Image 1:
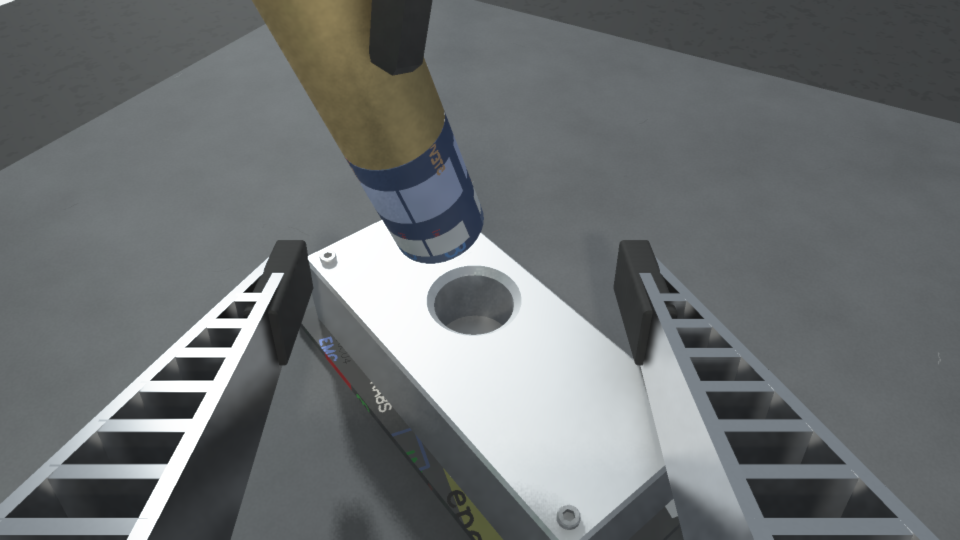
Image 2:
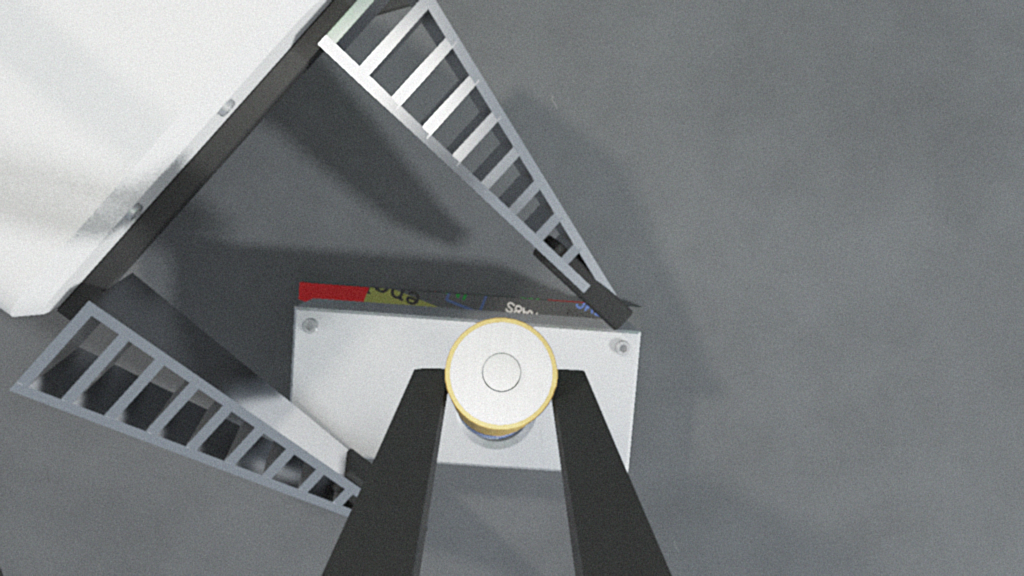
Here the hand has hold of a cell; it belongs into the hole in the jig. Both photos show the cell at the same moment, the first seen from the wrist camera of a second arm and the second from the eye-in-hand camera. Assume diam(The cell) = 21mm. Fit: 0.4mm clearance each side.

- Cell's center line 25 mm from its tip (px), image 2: (495, 392)
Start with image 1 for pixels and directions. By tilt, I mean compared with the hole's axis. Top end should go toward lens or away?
away
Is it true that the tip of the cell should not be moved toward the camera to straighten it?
No
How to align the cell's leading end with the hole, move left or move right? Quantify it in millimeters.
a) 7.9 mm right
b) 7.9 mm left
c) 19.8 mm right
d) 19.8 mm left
a
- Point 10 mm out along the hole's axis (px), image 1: (473, 273)
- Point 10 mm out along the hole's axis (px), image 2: (496, 418)
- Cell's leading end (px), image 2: (493, 400)
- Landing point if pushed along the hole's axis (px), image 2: (493, 375)
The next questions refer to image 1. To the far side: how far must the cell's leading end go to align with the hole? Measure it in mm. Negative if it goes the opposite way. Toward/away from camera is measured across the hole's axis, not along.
8.0
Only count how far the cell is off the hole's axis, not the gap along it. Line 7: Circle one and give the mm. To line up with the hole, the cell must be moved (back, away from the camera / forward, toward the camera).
Back, away from the camera, 8.0 mm
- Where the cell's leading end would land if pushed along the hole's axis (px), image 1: (445, 322)
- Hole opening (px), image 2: (496, 410)
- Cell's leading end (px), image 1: (439, 226)
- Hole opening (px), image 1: (473, 298)
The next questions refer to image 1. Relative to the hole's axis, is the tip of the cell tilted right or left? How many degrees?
14 degrees right
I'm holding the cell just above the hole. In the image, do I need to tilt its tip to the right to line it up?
No
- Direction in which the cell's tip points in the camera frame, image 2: [-0.04, 0.22, 0.98]
